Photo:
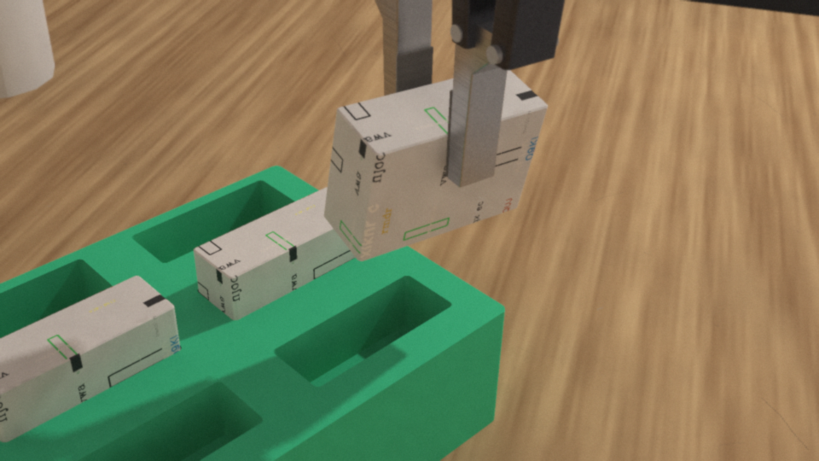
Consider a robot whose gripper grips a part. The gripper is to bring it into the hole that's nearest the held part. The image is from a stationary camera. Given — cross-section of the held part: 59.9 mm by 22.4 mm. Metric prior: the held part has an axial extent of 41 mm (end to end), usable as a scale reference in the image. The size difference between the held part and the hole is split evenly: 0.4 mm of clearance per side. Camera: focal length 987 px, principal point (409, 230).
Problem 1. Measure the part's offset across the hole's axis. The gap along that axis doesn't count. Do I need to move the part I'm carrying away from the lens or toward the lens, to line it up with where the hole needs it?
I need to move it toward the lens.
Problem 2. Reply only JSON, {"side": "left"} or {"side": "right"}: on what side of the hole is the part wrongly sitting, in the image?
{"side": "right"}
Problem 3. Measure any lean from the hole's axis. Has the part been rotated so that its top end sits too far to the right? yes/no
yes
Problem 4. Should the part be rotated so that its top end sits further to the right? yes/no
no
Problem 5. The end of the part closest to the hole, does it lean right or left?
It leans left.
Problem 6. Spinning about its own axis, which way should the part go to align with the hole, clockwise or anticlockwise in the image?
It should go anticlockwise.
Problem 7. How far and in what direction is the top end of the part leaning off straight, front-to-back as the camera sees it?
9° toward the camera
